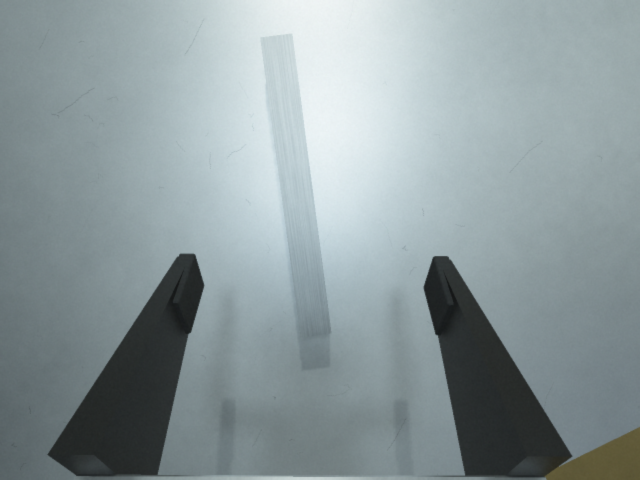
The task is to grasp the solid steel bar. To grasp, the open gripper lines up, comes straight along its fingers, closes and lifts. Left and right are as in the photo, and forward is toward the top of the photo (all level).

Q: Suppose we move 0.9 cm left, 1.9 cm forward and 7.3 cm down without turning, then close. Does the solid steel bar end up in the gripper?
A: Yes.

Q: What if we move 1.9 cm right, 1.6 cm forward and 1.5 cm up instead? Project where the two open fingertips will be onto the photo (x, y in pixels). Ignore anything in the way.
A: (236, 234) and (487, 236)

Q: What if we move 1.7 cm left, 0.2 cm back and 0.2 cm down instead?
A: (162, 273) and (386, 275)
